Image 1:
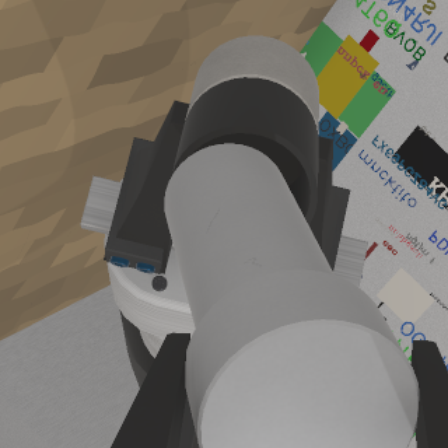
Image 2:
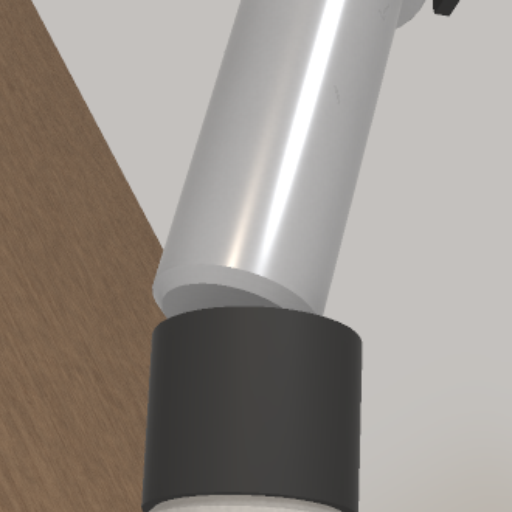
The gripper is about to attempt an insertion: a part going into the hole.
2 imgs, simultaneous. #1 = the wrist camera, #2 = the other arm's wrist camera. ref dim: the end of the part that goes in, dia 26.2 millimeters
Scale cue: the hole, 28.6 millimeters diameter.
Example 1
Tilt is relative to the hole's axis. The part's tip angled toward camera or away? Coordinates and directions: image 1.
away
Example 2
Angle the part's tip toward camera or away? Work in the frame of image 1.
toward
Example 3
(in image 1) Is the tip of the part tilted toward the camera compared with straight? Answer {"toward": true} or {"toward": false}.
{"toward": false}
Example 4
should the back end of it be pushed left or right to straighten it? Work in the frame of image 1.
left
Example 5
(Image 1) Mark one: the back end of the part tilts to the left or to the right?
right
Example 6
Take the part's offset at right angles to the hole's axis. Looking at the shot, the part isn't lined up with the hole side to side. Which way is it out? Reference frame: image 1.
Left
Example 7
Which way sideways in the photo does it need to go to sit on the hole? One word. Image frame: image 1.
right
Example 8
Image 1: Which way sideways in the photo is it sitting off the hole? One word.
left
